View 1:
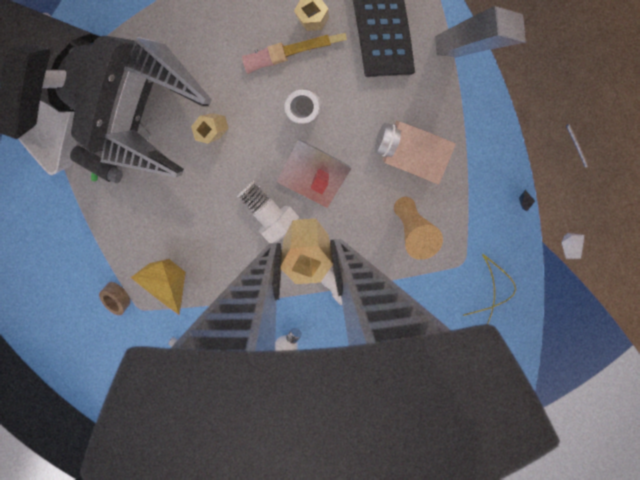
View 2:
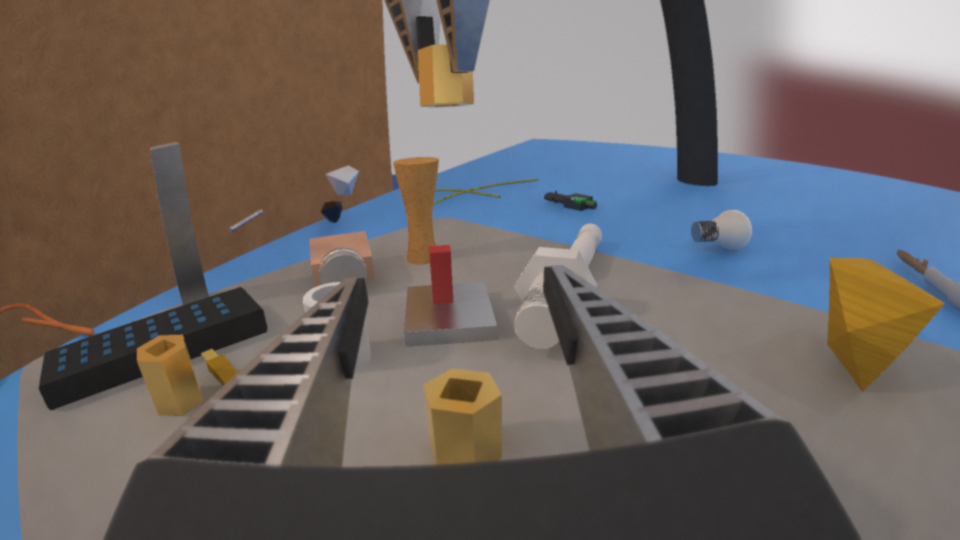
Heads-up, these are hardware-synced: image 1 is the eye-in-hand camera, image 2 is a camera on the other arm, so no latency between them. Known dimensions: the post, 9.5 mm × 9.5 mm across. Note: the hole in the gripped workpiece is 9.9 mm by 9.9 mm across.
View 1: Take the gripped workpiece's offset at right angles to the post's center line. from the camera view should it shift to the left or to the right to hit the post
to the right
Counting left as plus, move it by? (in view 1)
-2.2 mm
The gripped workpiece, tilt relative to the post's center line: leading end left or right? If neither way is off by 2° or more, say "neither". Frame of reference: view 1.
Left
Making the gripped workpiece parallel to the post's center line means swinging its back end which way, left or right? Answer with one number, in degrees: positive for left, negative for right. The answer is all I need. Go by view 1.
6
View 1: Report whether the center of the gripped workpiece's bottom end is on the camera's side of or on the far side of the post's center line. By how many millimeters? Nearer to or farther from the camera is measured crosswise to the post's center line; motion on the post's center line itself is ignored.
5.8 mm to the far side
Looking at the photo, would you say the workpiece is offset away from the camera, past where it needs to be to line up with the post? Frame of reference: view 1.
Yes
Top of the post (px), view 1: [319, 186]
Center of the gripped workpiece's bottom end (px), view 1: [306, 236]
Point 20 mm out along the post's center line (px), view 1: [317, 196]
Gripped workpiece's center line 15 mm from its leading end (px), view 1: [306, 253]
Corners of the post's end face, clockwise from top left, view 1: [316, 177], [328, 183], [322, 194], [310, 188]
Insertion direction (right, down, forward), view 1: [0.05, -0.49, 0.87]
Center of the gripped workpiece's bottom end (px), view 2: [447, 105]
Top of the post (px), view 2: [439, 248]
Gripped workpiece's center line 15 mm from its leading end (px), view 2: [445, 70]
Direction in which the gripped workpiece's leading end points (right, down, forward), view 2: [0.04, 0.96, 0.26]
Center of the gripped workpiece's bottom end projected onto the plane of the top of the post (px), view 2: [453, 248]
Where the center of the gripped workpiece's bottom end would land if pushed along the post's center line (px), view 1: [314, 193]
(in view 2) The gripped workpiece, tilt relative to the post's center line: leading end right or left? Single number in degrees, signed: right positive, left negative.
0
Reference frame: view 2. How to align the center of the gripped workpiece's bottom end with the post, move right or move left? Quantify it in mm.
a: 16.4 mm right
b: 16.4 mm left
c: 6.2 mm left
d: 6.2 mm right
c
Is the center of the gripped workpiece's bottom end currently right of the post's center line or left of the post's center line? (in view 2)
Right
